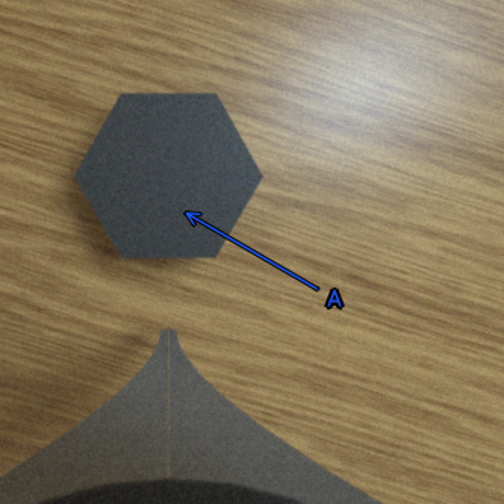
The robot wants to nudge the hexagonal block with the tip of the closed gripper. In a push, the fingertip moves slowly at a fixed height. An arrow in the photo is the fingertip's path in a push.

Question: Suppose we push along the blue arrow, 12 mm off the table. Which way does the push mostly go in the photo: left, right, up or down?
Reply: left

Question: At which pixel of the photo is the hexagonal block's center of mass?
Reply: (168, 177)

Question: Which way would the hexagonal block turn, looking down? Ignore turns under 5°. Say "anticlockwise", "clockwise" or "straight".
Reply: clockwise
